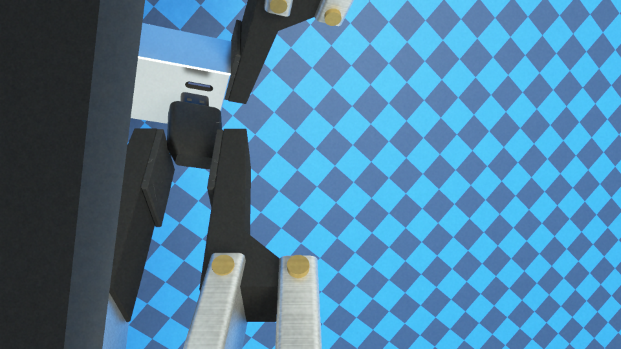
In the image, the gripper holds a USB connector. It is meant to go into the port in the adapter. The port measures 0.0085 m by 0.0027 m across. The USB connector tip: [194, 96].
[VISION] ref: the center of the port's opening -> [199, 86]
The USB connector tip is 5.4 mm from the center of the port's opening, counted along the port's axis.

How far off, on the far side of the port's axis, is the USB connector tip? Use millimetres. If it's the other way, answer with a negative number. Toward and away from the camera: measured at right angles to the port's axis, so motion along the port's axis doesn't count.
-0.8
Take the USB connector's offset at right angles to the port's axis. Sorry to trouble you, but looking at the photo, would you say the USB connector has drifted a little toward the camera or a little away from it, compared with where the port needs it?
toward
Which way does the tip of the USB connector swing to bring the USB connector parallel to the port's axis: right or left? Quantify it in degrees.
Right, 2.9°
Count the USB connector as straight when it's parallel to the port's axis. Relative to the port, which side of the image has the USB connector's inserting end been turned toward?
Left
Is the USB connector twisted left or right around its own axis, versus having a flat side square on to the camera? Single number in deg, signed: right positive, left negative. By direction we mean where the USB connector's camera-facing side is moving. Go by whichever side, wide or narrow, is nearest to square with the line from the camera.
+11.4
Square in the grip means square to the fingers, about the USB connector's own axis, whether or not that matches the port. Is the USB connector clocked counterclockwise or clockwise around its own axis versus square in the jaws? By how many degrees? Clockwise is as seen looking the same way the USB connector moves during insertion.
Clockwise, 20.3°
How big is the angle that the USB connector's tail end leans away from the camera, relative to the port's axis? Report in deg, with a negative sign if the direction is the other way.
-3.8
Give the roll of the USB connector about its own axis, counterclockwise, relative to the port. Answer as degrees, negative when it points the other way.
-3.2
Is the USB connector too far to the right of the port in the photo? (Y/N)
N
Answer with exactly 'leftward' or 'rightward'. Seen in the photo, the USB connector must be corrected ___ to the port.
rightward
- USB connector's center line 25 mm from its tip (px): [195, 157]
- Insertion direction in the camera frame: [-0.09, -0.79, 0.61]
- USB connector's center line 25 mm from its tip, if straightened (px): [189, 161]
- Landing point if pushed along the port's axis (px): [195, 84]
